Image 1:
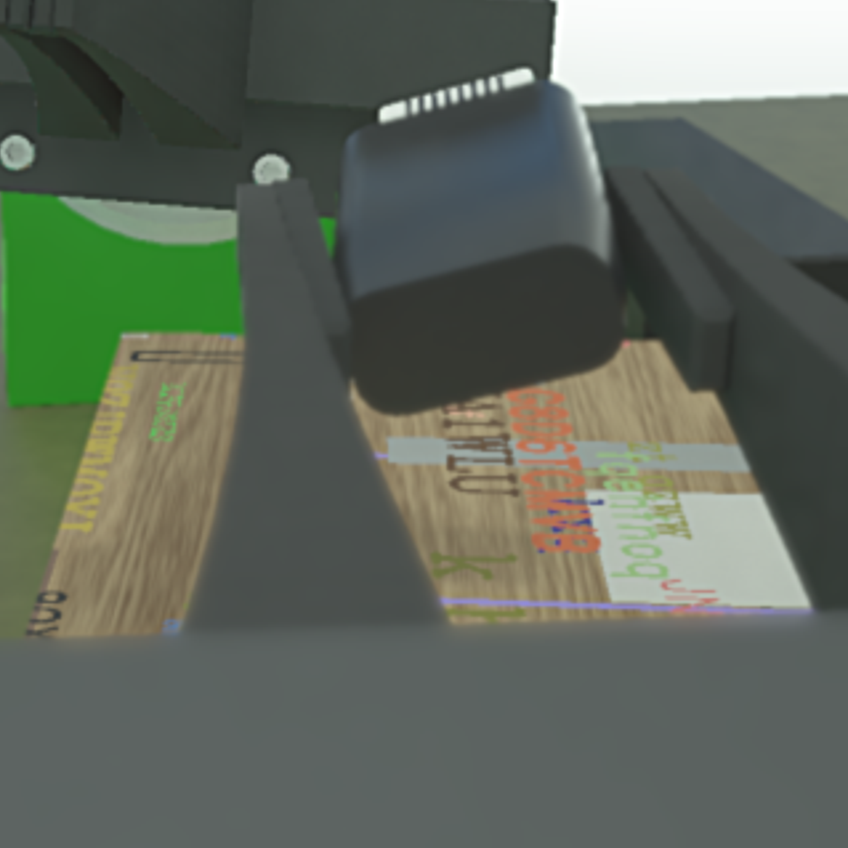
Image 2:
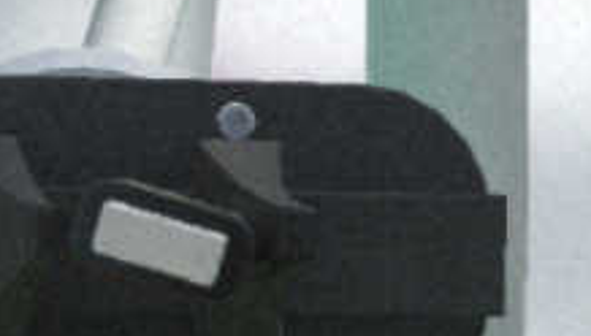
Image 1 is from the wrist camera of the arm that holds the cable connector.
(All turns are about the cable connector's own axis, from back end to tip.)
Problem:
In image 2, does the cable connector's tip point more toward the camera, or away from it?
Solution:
Toward
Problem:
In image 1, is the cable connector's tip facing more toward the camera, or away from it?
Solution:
Away
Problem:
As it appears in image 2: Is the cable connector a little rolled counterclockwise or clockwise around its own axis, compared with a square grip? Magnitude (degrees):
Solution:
16° clockwise
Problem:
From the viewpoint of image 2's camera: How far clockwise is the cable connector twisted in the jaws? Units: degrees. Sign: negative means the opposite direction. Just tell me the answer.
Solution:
16
